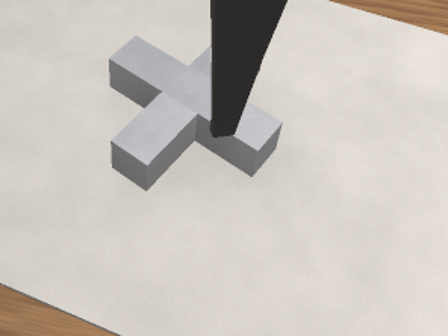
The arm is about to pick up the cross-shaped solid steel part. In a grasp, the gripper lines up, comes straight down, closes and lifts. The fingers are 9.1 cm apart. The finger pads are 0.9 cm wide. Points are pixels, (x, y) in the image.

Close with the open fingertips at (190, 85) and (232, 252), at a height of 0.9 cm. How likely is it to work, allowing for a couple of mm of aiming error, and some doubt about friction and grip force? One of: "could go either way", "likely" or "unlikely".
unlikely
